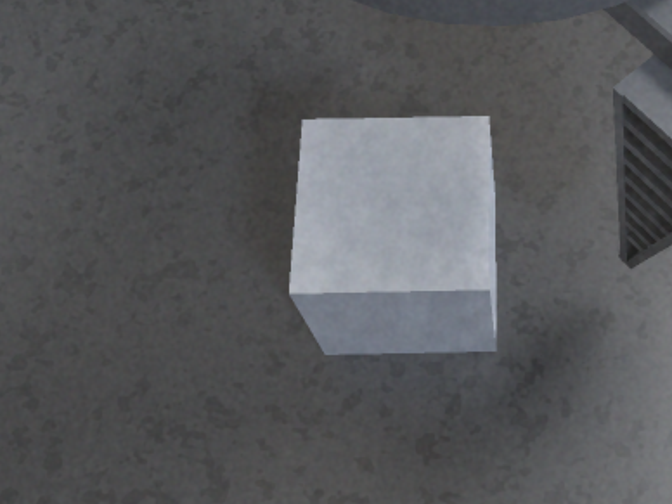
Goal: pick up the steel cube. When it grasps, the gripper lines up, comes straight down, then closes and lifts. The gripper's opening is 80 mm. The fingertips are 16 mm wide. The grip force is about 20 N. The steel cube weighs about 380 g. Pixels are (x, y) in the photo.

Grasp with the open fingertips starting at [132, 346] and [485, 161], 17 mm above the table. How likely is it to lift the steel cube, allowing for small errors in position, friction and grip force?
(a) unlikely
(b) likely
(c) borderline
c
